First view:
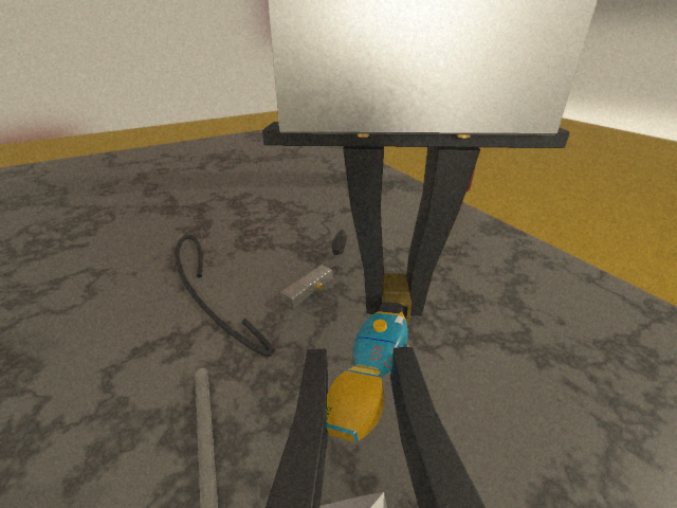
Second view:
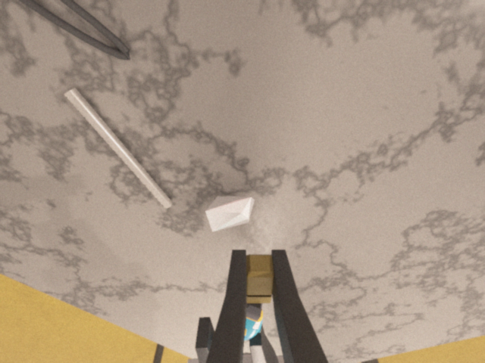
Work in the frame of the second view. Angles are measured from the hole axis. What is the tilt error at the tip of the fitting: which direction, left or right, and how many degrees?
Right, 19°

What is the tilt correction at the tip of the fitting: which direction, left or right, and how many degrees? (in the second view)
Left, 19°

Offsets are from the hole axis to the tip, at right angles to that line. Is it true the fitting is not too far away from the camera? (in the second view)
Yes
